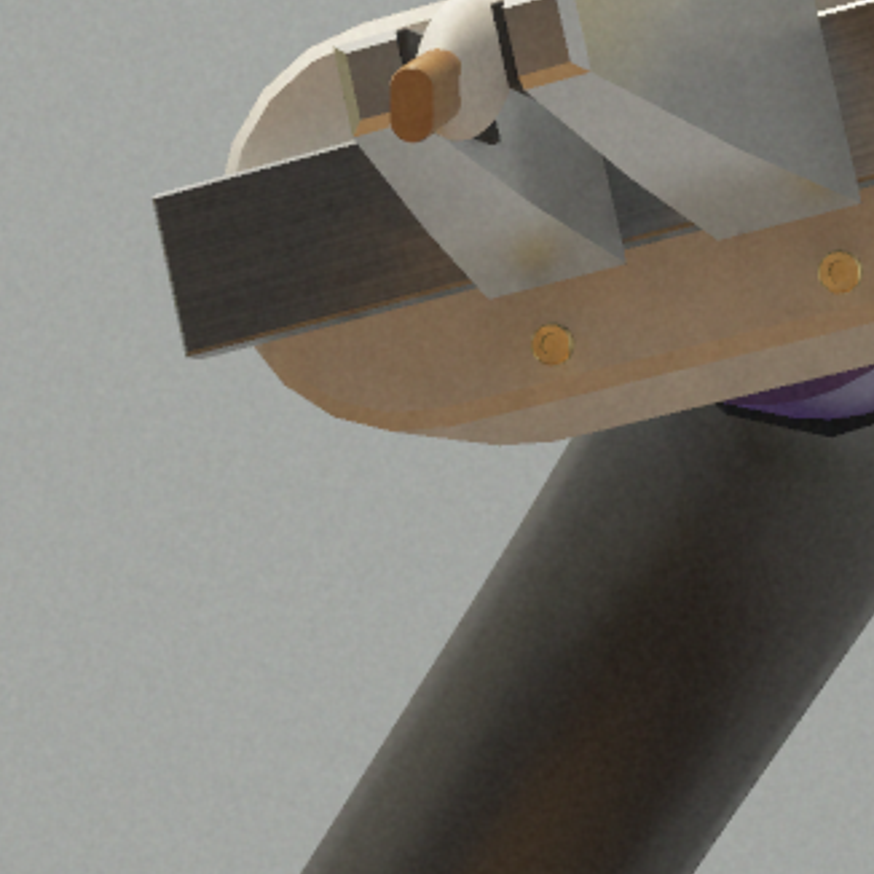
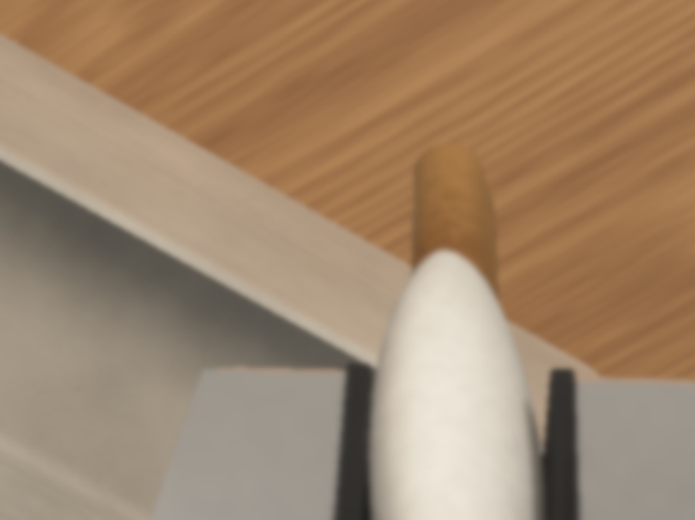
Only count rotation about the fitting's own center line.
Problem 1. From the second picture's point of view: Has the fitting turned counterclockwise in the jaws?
yes

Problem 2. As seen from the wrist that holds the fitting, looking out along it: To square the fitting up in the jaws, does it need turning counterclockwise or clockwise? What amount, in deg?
16.5° clockwise

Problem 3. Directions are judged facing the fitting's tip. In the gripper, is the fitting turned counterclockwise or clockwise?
clockwise
